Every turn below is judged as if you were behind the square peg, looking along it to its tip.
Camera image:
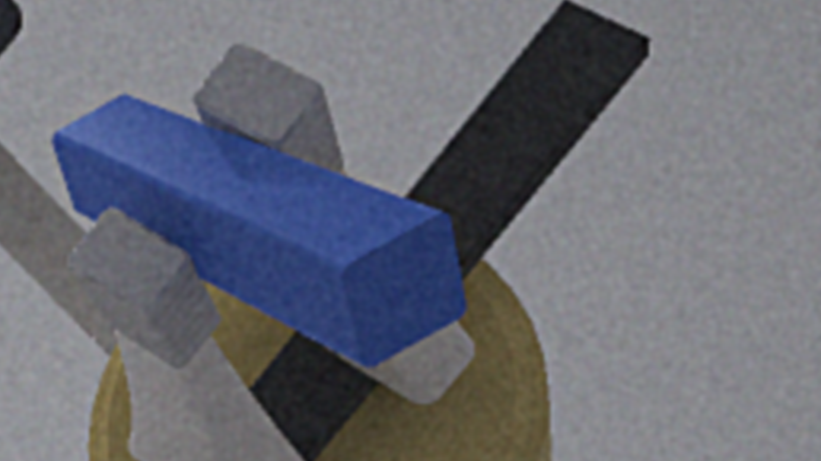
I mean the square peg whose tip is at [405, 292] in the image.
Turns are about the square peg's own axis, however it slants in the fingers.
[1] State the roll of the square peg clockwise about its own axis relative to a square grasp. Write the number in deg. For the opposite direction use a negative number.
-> -24.2
